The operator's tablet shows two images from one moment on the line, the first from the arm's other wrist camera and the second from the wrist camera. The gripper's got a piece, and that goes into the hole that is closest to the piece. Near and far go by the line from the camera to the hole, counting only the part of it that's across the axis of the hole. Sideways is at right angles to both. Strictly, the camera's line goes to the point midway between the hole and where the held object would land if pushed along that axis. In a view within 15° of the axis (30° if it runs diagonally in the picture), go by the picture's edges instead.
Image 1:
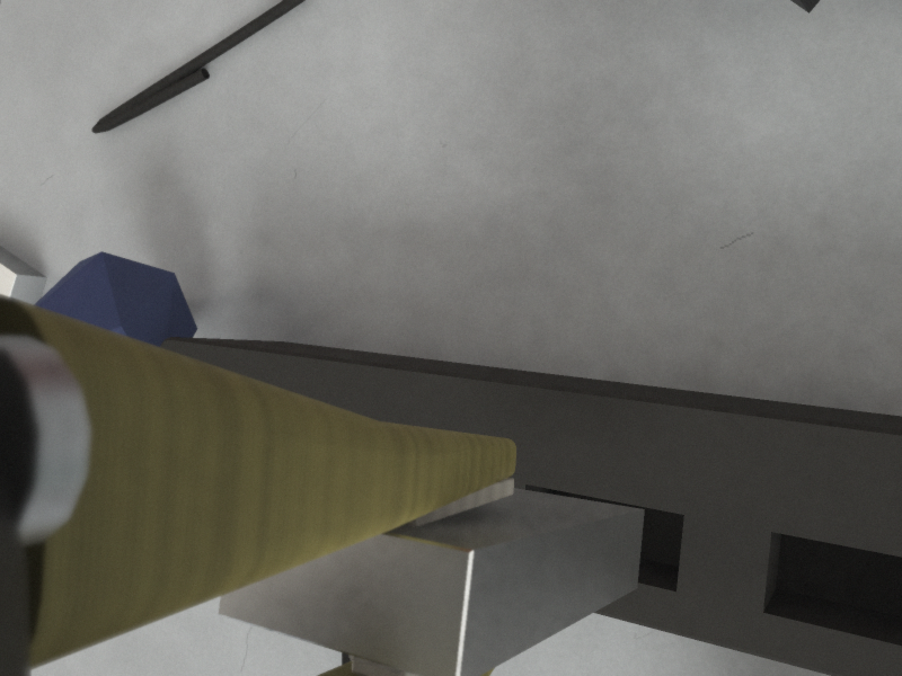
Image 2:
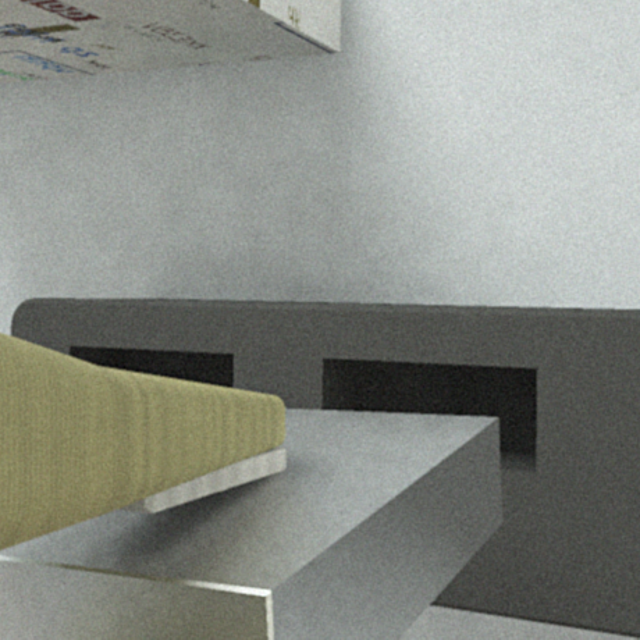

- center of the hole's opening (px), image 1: (597, 535)
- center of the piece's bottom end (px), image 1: (554, 532)
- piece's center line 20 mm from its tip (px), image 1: (484, 549)
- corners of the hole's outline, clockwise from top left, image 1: (525, 484), (684, 514), (676, 591), (518, 554)
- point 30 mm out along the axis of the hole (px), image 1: (508, 586)
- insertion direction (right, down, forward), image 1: [0.48, 0.03, 0.88]
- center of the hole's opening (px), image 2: (424, 412)
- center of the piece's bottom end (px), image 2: (381, 461)
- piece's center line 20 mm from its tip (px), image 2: (290, 521)
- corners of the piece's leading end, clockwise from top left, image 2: (270, 407), (498, 417), (503, 521), (275, 501)
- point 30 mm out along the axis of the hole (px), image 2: (310, 445)
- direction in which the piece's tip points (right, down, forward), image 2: [0.48, -0.06, 0.88]
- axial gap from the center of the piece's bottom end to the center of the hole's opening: 15 mm
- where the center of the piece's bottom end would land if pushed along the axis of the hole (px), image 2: (431, 442)
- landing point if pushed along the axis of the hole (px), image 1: (594, 512)

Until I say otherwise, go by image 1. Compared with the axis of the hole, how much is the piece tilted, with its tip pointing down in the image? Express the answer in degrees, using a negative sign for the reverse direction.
+4.2

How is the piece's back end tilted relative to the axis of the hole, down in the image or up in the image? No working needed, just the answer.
up

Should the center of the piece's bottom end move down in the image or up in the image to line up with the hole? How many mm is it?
3 mm down

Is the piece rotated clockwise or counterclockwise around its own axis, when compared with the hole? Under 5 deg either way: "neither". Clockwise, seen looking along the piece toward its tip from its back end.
neither

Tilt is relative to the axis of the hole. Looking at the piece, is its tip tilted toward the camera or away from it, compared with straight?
away

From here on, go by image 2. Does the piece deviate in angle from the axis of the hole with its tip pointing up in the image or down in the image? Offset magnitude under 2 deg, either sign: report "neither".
up
